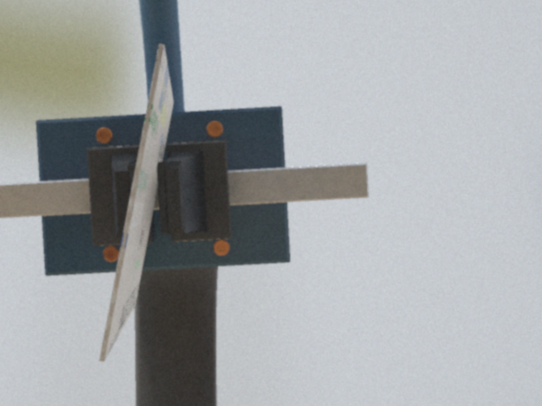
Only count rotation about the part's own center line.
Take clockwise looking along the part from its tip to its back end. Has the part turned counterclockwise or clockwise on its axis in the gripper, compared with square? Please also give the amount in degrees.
Clockwise, 14°
